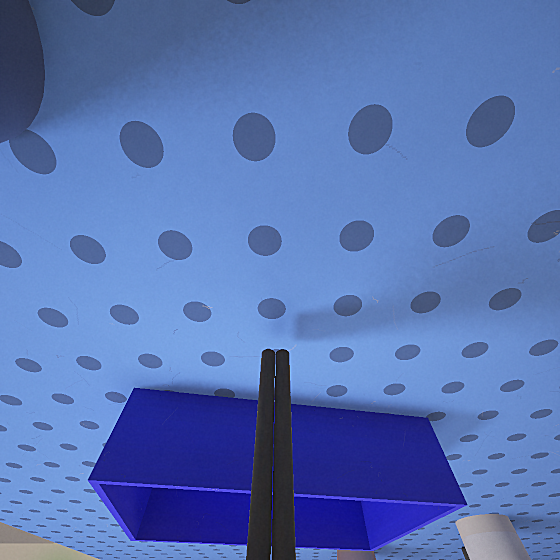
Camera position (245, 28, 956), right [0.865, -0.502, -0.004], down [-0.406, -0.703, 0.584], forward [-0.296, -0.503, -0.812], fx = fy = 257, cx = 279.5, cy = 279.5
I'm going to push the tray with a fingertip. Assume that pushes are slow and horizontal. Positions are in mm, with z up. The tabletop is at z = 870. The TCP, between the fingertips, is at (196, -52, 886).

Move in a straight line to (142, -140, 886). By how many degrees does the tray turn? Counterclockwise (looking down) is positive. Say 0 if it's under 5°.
0

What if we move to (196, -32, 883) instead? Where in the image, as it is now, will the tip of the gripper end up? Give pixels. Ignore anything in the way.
(250, 327)

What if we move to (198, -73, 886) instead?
(302, 383)

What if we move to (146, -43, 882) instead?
(178, 374)

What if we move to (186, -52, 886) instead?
(255, 367)
